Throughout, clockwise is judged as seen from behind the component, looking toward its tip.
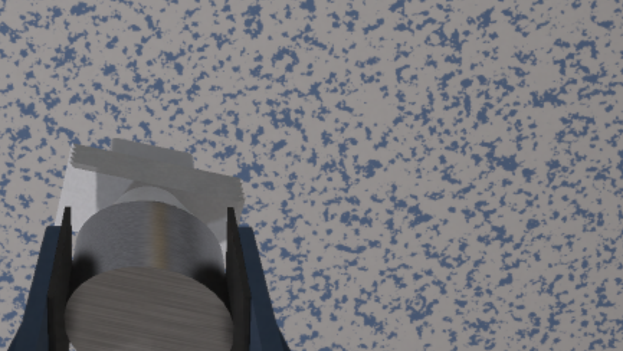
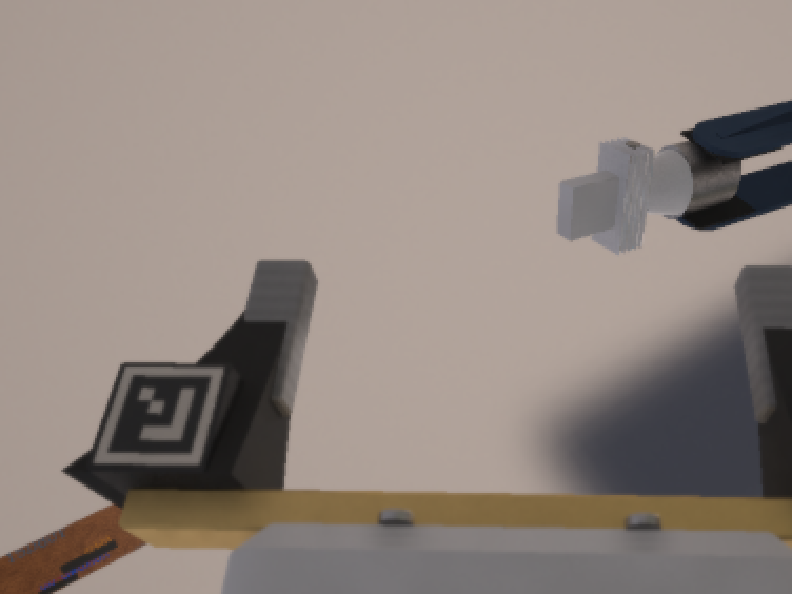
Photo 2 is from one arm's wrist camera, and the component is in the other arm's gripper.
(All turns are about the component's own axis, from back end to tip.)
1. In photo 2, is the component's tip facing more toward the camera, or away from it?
toward

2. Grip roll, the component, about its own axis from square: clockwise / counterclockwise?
clockwise
